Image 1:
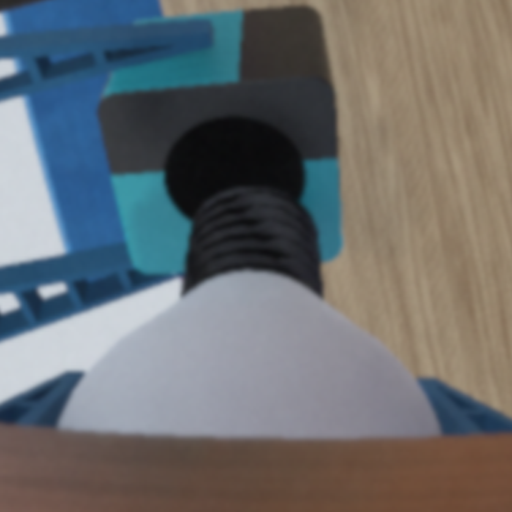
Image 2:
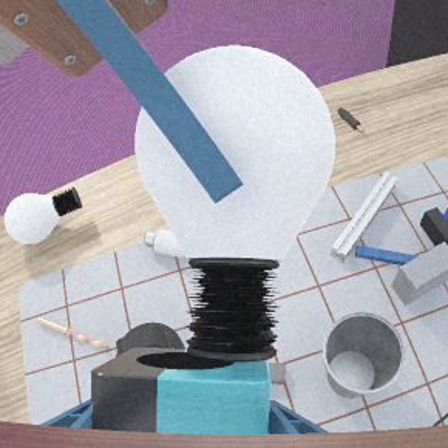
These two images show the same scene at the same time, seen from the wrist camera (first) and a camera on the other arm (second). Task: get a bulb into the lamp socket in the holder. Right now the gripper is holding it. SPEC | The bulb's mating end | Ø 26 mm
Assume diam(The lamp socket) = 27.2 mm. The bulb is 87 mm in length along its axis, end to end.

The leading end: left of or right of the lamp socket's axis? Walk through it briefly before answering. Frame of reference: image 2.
Leading end at [231, 354], lamp socket at [185, 360]
Gap along the axis ≈ 1.8 mm
Pushed straight in, it lands at [231, 360]
Its miss has a component of 45.8 px right
Scale that way ≈ 3.62 px/mm
Offset = 45.8 / 3.62 = 12.7 mm
Final answer: right

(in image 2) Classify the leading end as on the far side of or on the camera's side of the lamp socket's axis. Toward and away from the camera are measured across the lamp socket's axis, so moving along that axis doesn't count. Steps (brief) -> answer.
Image 2: leading end at [231, 354], lamp socket at [185, 360]
Image 1: leading end at [253, 235], lamp socket at [234, 178]
Let g be the gap along the axis, d the offset away from image 2's camera, and s the offset to the right in image 2
s ≈ 12.7 mm
In image 2 it looks 1.8 mm out along the axis: 0.98 g + 0.18 d - 0.01 s = 1.8
In image 1 it looks 4.4 mm across the axis (right is positive): 0.97 d + 0.25 s = 4.4
Solving: g = 1.7 mm, d = 1.3 mm
Final answer: far side

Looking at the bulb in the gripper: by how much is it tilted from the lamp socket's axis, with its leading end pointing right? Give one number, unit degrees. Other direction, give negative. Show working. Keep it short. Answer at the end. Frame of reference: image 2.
Leading end at [231, 354]
50 mm back along its center line: [235, 174]
If it were straight, that would be at [235, 174]
The difference has a component of 0.0 px right
At about 3.58 px/mm, that's 0.0 / 3.58 = 0.0 mm
Its back end leans asin(0.0 / 50) = 0° that way
Final answer: 0

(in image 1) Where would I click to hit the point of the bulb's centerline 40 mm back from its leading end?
[250, 391]

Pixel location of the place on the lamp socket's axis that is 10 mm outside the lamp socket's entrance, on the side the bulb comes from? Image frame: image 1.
[232, 209]

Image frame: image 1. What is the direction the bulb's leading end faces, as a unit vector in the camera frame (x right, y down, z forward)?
[0.02, -0.56, 0.83]

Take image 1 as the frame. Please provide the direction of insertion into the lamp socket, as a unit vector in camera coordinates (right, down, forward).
[0.02, -0.56, 0.83]

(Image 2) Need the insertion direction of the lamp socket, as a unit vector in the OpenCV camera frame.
[-0.02, 1.00, 0.04]

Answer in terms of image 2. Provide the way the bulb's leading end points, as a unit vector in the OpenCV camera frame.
[-0.02, 1.00, 0.04]

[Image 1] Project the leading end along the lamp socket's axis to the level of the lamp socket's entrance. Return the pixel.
[253, 230]

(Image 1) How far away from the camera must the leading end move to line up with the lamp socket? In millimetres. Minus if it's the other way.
-12.1

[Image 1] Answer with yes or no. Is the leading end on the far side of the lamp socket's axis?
yes
